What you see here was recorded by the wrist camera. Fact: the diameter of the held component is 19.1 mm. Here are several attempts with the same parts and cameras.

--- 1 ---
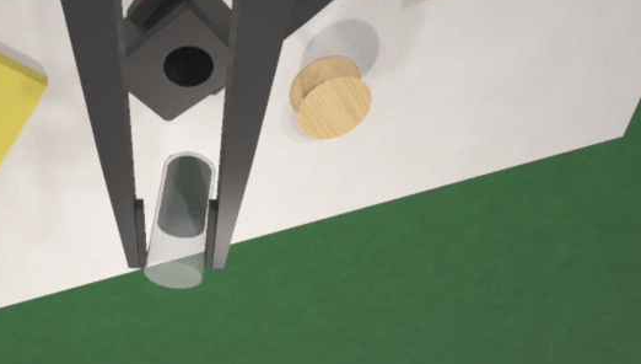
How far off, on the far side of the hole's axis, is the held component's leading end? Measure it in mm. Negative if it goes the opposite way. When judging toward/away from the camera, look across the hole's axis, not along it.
5

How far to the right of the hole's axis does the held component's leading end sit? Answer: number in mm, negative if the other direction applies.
0

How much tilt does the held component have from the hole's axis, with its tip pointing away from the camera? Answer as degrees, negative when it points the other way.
-2

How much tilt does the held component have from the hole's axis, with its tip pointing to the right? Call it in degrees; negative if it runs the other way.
8
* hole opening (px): (188, 67)
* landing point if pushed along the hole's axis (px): (188, 77)
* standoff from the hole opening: 47 mm

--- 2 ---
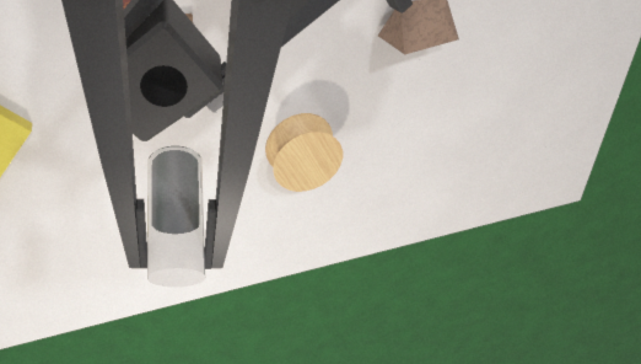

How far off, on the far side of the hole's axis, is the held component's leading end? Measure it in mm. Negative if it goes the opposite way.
-6

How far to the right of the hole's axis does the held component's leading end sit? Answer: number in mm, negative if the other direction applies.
5

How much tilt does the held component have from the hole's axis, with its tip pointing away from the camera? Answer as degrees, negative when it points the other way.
-18

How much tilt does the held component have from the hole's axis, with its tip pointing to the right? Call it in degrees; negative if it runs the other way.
-1
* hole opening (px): (163, 86)
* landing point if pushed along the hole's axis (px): (175, 73)
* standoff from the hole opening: 52 mm

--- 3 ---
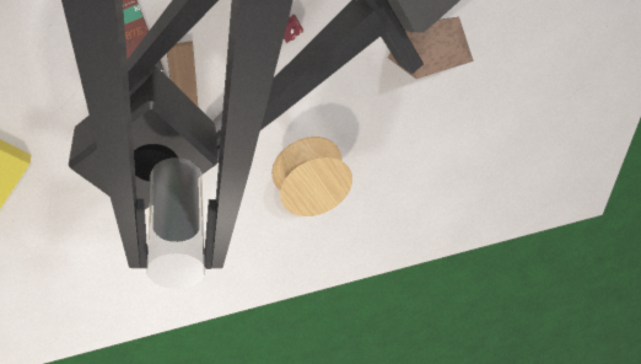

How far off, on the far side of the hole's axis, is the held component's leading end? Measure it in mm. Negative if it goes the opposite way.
-4

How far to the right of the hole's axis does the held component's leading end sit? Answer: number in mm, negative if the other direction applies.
9

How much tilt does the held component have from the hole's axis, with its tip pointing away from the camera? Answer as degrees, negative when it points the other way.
0

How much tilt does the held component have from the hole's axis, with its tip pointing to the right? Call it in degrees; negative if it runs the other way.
0
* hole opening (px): (154, 163)
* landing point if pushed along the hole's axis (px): (176, 156)
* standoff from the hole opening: 10 mm
